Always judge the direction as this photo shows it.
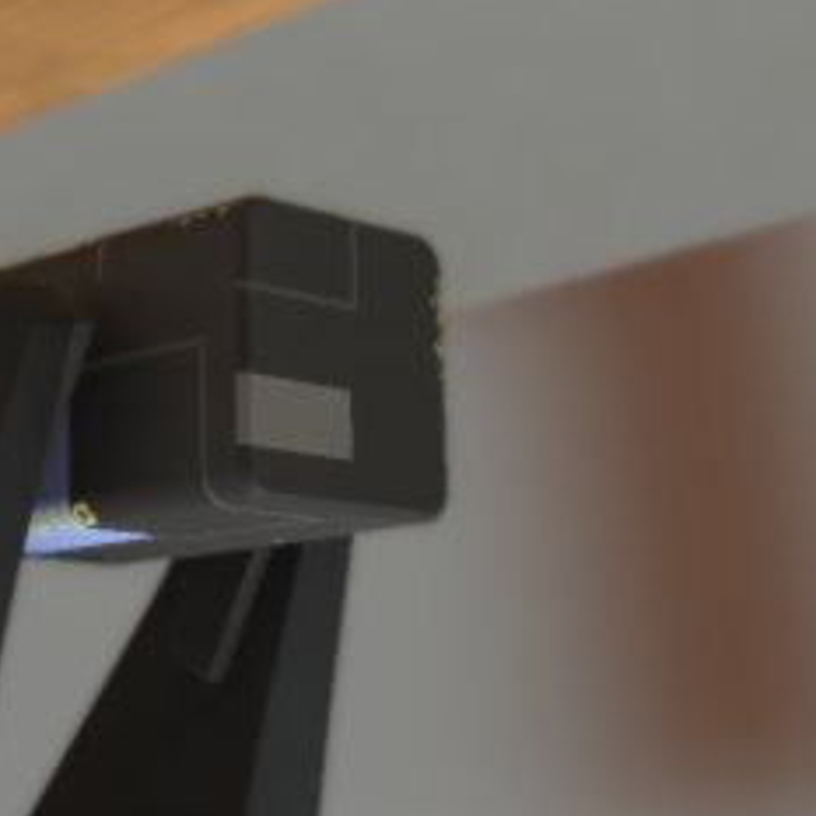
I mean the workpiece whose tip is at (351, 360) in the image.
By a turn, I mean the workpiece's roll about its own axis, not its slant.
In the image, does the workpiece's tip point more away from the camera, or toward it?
Toward
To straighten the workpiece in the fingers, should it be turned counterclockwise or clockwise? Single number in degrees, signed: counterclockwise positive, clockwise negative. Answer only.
4
